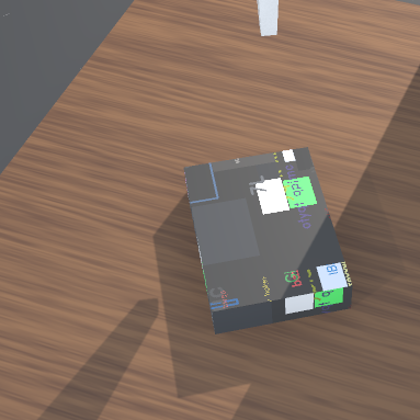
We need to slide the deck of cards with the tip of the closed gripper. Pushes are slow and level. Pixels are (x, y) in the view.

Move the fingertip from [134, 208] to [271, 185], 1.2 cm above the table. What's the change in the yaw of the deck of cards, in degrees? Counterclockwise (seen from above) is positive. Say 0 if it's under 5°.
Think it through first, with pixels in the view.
In the view, it goes mostly right.
The center of mass is at [264, 235].
The push's line passes above the center of mass.
Pushing right, above the center of mass, turns it clockwise.
Answer: -38
